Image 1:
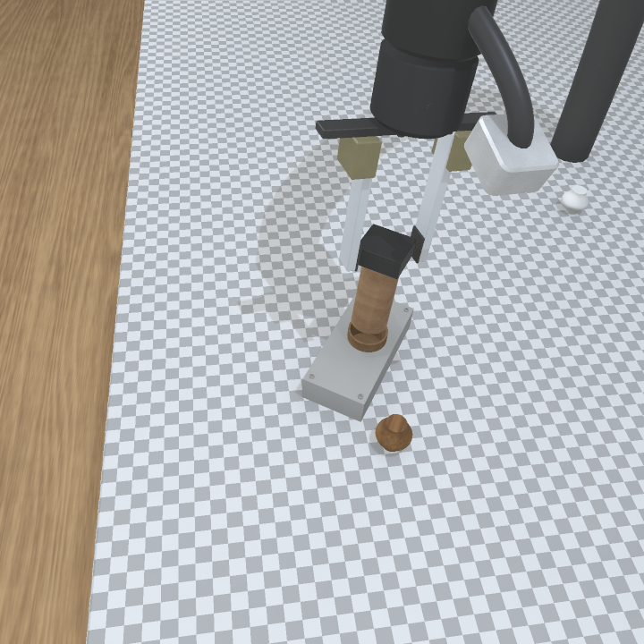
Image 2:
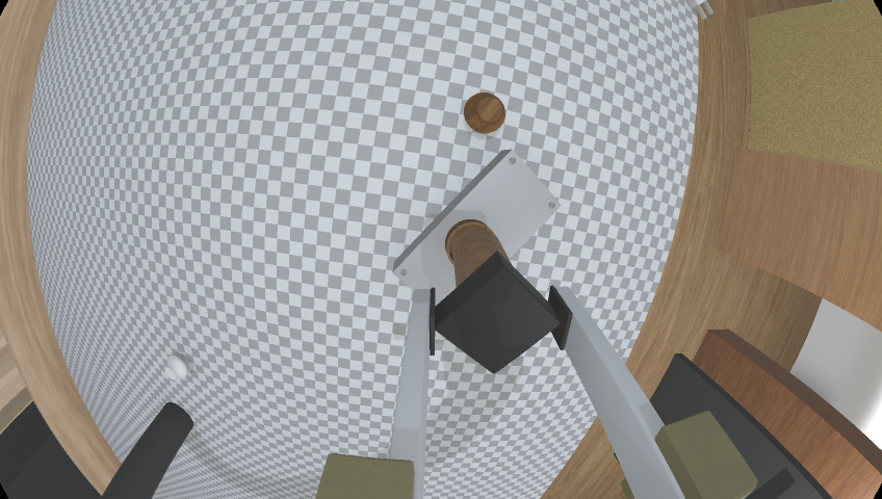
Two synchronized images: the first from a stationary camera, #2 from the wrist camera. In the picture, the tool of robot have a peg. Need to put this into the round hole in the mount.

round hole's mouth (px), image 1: [368, 329]
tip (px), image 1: [368, 323]
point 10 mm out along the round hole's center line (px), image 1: [369, 321]
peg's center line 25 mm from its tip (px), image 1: [373, 300]
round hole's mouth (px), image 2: [472, 247]
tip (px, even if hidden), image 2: [476, 250]
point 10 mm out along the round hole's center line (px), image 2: [475, 252]
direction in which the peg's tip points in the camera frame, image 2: [0.00, -0.35, 0.94]
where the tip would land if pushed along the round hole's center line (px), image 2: [474, 246]
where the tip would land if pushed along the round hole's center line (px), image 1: [367, 330]
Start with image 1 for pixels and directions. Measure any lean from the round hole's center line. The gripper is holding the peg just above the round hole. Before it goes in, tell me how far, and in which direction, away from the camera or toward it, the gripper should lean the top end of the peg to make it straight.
6 degrees, toward the camera
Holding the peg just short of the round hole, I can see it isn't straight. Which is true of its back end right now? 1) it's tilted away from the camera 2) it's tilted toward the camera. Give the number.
1
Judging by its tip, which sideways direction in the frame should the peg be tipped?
Right
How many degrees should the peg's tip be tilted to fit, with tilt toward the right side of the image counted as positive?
2°
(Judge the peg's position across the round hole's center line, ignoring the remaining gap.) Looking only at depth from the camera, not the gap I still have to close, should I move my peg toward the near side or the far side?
Toward the far side.
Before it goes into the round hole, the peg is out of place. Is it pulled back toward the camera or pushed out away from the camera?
Pulled back
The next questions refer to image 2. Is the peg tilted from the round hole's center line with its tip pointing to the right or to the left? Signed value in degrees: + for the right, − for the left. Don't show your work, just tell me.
5
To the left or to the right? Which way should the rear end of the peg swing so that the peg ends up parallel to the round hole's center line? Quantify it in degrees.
5° right
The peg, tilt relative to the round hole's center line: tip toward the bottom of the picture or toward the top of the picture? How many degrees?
4° up
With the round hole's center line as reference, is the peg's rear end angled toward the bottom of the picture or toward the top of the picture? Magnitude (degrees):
4° down
